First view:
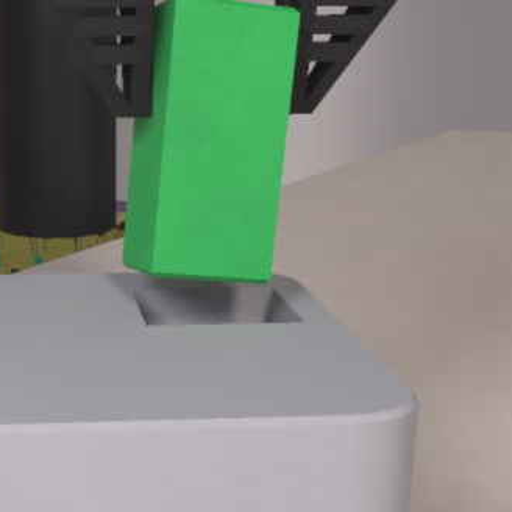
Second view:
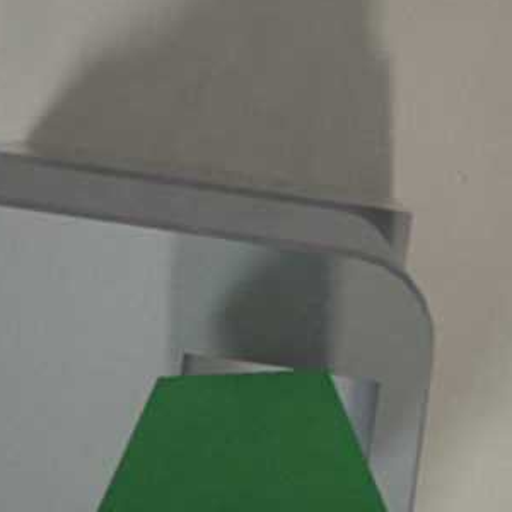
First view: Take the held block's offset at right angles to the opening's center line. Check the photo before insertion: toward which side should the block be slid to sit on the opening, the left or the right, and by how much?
The right, 3.7 mm

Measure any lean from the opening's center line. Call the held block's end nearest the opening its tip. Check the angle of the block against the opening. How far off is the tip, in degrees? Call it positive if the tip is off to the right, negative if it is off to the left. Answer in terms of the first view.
-4.2°

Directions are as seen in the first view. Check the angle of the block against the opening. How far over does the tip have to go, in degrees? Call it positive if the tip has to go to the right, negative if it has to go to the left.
+4.2°

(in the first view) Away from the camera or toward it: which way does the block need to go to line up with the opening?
toward

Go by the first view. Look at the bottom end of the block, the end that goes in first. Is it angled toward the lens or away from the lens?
toward

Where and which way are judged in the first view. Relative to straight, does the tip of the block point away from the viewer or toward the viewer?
toward

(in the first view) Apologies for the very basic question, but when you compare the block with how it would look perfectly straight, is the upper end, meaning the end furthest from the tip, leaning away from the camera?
Yes
